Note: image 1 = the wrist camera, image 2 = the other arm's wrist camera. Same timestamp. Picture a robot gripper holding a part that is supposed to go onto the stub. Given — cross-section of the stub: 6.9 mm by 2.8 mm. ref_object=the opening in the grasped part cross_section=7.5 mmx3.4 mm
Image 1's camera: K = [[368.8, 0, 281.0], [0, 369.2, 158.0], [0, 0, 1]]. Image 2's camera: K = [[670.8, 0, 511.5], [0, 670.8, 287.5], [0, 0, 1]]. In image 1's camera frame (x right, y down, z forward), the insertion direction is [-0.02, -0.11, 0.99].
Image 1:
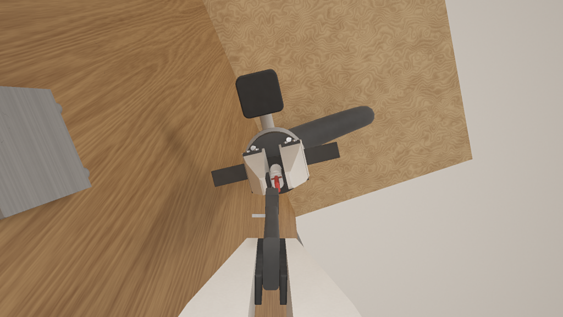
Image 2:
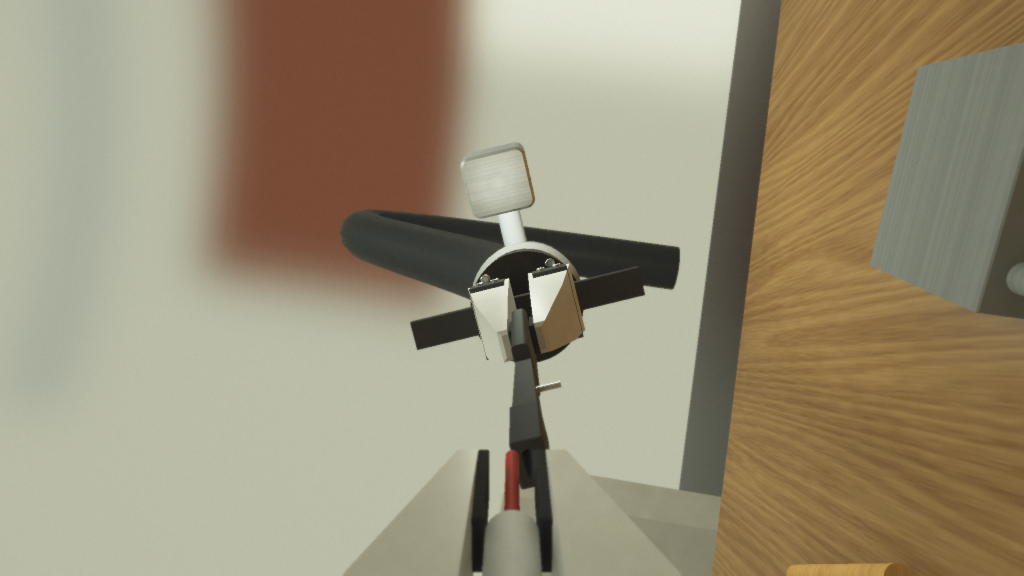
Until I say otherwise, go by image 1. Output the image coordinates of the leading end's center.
(272, 197)
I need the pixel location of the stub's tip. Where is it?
(277, 187)
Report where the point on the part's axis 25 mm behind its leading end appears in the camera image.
(271, 206)
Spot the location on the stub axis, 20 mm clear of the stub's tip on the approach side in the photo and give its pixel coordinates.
(277, 194)
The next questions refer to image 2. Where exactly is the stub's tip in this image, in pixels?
(511, 463)
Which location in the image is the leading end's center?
(531, 463)
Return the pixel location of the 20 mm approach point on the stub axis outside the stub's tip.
(511, 424)
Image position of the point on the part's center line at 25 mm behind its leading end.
(528, 418)
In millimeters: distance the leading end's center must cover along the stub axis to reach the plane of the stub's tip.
7 mm
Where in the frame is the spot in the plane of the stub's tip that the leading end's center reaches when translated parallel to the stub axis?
(532, 479)
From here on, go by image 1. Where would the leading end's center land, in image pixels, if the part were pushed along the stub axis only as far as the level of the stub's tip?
(272, 194)
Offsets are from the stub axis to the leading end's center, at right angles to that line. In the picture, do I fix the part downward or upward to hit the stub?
Fix it upward in the picture.
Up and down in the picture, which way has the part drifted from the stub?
Down
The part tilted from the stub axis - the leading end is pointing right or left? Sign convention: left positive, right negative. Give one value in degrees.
0
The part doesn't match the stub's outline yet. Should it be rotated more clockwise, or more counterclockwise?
It should be rotated more counterclockwise.
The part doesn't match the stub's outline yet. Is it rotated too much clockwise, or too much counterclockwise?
It's rotated too much clockwise.
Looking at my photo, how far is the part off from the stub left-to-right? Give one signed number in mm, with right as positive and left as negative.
-3 mm
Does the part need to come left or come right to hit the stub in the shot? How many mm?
Right, 3 mm
